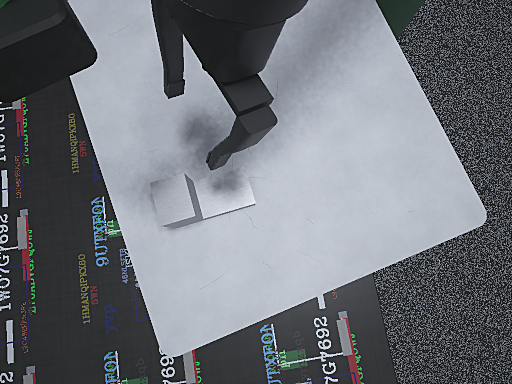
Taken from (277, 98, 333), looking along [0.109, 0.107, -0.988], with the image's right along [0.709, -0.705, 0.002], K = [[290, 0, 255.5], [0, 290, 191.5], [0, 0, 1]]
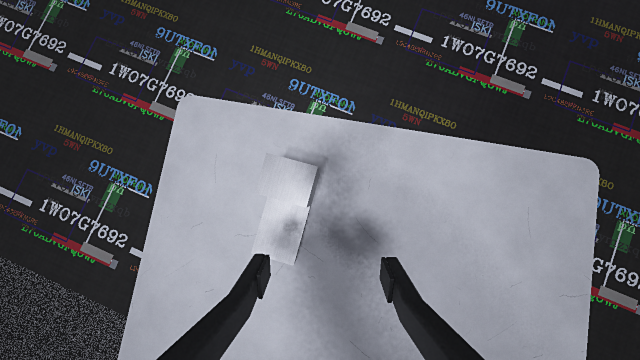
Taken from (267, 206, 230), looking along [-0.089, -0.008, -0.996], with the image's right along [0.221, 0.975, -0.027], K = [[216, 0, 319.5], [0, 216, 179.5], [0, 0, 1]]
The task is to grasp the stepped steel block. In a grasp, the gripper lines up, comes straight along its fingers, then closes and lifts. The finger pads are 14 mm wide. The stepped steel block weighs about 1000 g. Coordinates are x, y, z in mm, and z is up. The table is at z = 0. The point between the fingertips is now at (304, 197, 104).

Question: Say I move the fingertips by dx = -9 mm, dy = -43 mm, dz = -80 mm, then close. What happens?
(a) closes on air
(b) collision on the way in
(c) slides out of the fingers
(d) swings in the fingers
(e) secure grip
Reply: a

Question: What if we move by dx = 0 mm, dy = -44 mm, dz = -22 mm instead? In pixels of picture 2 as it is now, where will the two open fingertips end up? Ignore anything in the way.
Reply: (214, 269) and (306, 271)

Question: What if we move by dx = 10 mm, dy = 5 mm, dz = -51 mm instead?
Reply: (295, 255) and (373, 257)

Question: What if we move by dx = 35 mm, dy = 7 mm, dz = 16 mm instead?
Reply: (291, 345) and (422, 350)

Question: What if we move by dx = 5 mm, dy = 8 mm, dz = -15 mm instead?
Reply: (289, 263) and (388, 266)

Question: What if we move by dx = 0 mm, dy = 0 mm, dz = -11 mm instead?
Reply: (274, 259) and (375, 262)

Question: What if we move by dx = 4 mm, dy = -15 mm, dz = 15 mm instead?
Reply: (235, 289) and (360, 293)

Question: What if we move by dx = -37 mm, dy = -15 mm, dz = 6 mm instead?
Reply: (227, 207) and (339, 209)
